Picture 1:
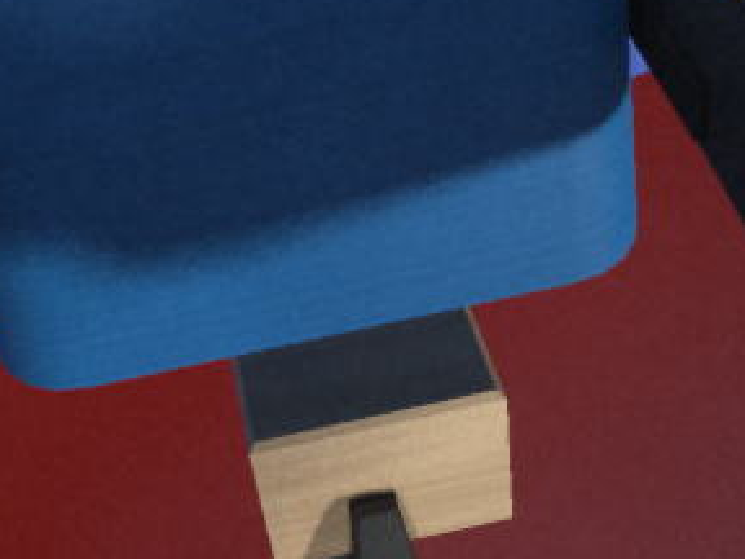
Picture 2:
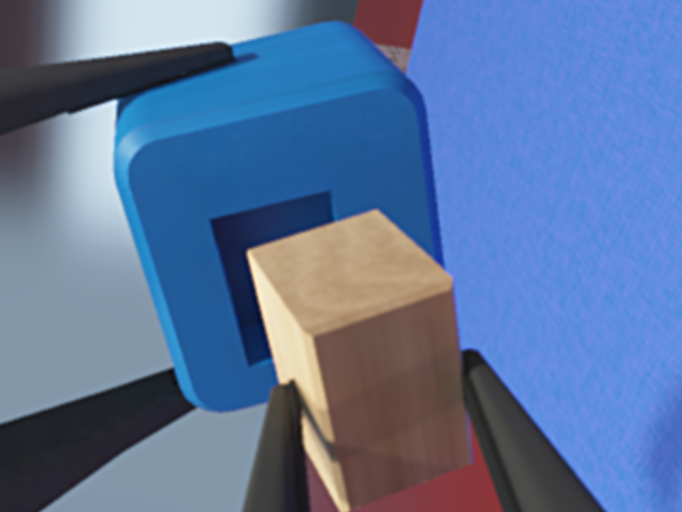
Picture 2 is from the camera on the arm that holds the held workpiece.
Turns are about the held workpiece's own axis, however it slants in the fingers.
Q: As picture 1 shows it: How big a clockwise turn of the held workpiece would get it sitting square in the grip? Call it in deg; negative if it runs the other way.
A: 0

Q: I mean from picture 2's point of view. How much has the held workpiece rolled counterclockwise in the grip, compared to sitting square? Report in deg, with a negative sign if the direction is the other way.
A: 0

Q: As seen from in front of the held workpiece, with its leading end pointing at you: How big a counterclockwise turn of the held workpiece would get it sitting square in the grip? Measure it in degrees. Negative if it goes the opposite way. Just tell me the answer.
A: 0
